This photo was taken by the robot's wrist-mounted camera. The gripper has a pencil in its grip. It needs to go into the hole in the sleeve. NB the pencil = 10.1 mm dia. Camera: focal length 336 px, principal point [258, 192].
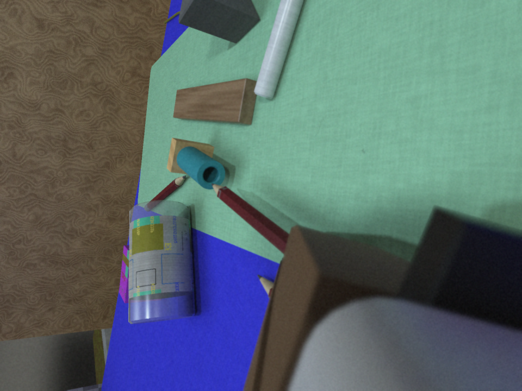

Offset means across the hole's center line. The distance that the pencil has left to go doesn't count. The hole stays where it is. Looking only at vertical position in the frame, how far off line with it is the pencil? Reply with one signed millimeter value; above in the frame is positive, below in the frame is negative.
-2.1 mm

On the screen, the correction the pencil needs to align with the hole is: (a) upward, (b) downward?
(a) upward

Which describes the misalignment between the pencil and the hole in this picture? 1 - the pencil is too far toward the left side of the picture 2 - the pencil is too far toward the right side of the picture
1
